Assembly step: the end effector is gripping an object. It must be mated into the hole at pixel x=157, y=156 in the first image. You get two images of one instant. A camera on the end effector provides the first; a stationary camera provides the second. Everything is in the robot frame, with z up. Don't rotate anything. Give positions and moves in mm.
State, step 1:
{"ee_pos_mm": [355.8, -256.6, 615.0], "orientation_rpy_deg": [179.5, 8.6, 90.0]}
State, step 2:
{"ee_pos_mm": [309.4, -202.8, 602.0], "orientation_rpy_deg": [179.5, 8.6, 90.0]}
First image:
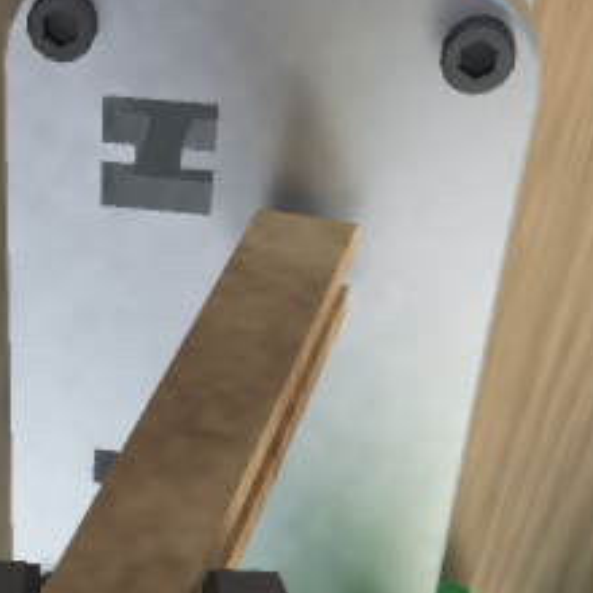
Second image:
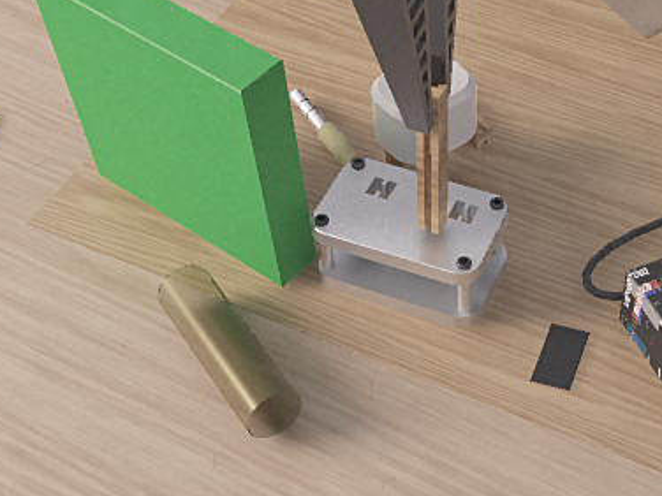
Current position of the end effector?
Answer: [309.4, -202.8, 602.0]
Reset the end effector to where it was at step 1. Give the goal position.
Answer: [355.8, -256.6, 615.0]
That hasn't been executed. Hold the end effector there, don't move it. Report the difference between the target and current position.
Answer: [0.0, 0.0, 0.0]
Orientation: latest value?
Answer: [179.5, 8.6, 90.0]
